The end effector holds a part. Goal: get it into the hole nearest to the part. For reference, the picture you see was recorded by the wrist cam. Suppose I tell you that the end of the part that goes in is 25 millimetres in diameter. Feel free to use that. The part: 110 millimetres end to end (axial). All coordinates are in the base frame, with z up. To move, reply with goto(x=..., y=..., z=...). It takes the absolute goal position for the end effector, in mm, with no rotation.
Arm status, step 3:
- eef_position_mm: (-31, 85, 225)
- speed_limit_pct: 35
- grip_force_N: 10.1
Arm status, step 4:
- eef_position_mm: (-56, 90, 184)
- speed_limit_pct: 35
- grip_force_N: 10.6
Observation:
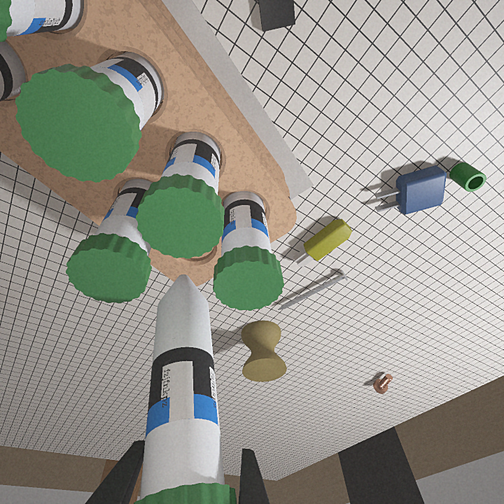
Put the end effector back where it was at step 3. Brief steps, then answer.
Now at (-56, 90, 184)
Move by (25, -5, 41)
x: -56 + 25 = -31
y: 90 - 5 = 85
z: 184 + 41 = 225
So: goto(x=-31, y=85, z=225)
